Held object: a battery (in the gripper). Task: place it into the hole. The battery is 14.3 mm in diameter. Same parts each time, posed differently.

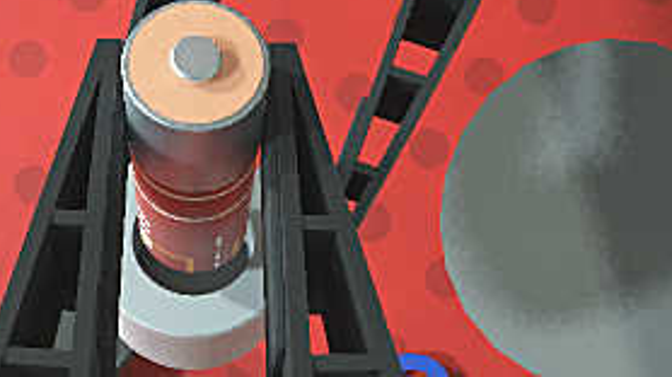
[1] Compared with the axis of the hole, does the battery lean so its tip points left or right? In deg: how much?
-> 0°
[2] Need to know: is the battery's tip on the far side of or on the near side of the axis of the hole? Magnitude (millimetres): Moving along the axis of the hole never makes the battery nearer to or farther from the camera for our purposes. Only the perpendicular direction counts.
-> 1 mm to the far side
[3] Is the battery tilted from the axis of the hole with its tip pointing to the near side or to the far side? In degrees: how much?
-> 0°
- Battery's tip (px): [193, 222]

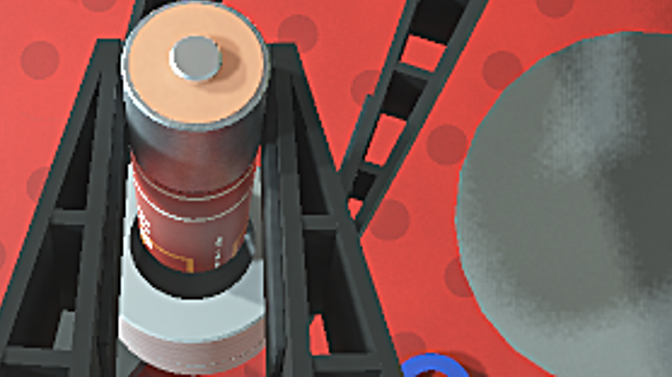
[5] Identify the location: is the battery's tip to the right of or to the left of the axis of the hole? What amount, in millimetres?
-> 0 mm
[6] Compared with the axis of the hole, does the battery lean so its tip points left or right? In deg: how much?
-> 2° left
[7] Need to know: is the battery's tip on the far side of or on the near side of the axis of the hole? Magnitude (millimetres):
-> 2 mm to the far side
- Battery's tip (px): [193, 222]

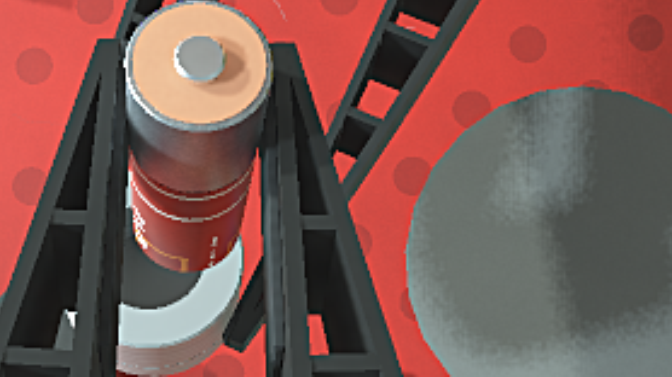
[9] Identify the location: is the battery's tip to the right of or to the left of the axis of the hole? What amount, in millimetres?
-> 6 mm right
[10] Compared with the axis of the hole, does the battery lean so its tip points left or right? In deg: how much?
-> 1° left
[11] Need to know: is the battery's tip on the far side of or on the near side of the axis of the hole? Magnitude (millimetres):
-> 1 mm to the near side
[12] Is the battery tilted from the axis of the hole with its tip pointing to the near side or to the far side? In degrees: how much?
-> 0°
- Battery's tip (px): [187, 222]

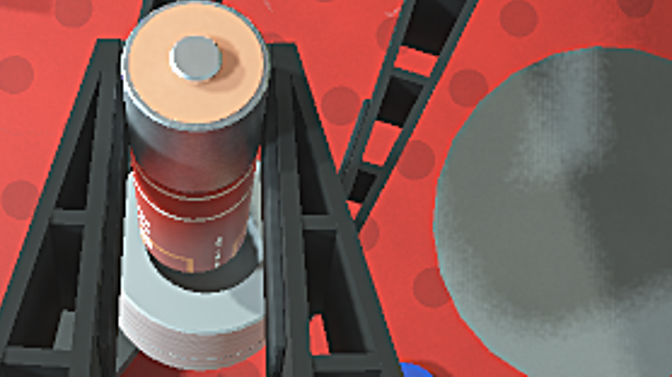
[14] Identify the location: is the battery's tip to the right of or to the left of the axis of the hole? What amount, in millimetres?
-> 2 mm left
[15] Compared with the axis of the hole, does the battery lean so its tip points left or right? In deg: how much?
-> 1° right
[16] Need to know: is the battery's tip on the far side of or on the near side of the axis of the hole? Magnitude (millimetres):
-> 0 mm
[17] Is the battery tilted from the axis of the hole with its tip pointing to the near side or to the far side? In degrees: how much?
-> 2° to the far side
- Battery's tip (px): [193, 222]

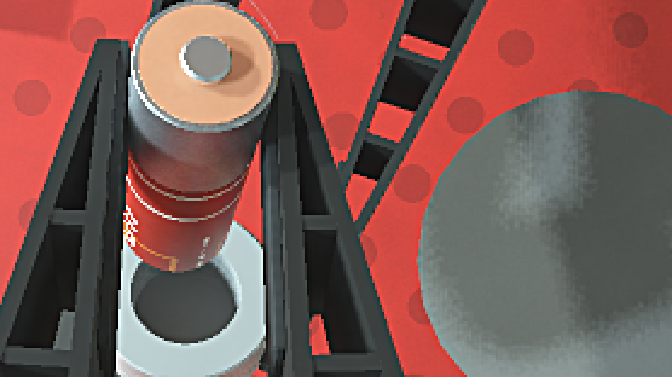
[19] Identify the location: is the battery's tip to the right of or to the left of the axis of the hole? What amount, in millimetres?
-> 1 mm left
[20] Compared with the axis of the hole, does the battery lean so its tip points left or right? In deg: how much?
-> 4° left
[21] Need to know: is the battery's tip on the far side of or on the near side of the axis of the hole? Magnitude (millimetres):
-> 3 mm to the far side
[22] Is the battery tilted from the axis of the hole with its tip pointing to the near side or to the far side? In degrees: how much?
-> 0°
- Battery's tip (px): [175, 221]

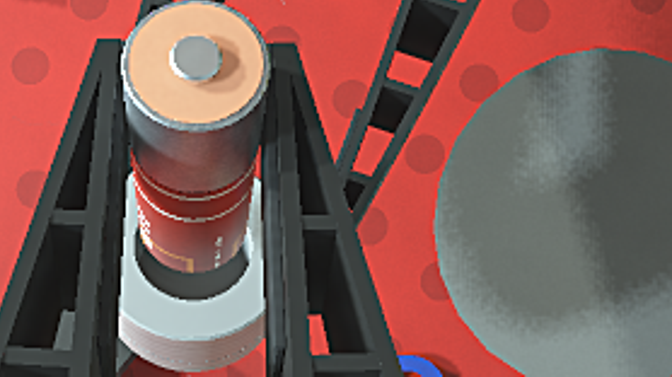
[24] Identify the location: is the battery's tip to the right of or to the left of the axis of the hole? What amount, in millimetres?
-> 0 mm
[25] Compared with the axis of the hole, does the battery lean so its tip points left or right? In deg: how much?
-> 0°
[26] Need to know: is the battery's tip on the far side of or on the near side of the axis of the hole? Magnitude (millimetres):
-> 0 mm
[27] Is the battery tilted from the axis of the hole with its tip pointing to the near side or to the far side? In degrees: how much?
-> 0°
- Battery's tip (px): [193, 222]

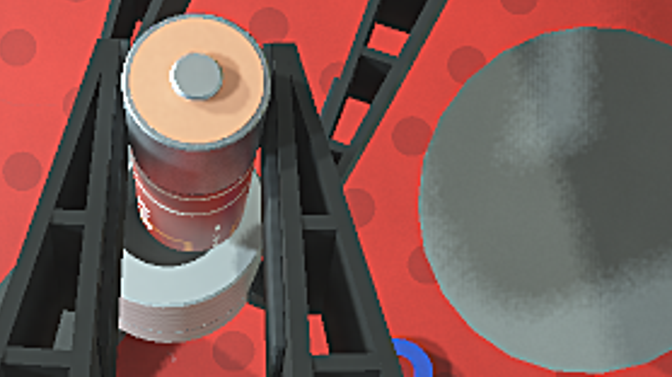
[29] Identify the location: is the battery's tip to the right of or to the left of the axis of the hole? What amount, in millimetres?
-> 3 mm right
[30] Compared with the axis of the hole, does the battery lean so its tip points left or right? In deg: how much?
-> 0°
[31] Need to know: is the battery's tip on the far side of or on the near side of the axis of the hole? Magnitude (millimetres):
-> 1 mm to the near side
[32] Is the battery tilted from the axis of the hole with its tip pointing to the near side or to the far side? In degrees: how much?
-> 6° to the far side
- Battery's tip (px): [191, 201]

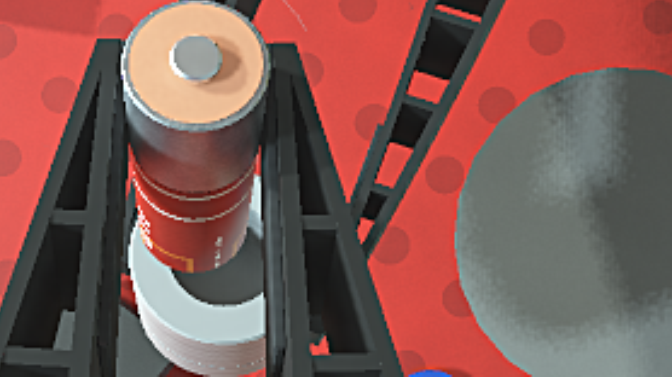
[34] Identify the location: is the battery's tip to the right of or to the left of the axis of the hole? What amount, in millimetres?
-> 4 mm left
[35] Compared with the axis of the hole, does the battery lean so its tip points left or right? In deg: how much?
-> 1° left
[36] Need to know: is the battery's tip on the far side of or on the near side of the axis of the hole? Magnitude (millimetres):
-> 2 mm to the near side
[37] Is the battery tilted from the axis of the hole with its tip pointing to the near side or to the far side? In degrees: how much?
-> 2° to the far side
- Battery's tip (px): [193, 222]
